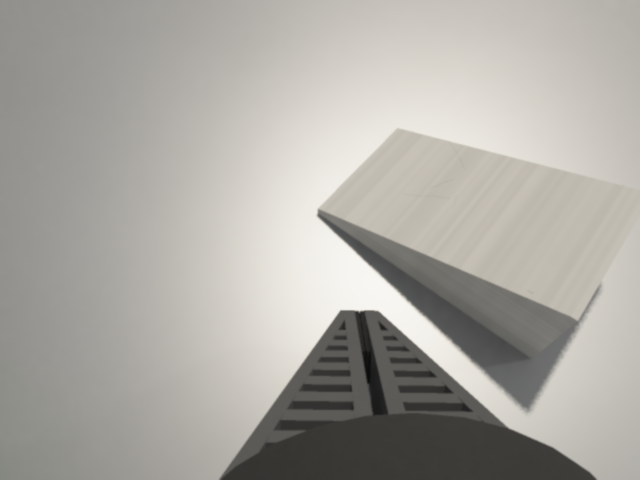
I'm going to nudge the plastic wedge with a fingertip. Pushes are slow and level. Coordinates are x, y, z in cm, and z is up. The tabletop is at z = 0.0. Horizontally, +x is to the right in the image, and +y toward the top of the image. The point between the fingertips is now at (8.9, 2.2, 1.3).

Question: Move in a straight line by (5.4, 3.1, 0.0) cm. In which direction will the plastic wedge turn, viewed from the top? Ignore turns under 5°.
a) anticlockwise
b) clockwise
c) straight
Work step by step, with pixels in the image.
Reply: The push goes from (358, 324) to (514, 239).
In the image, it goes mostly right.
The center of mass is at (493, 232).
The push's line passes below the center of mass.
Pushing right, below the center of mass, turns it counterclockwise.
Answer: a

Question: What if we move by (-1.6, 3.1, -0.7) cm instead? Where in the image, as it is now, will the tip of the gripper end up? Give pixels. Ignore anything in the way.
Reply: (309, 247)

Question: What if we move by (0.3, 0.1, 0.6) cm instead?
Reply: (368, 316)
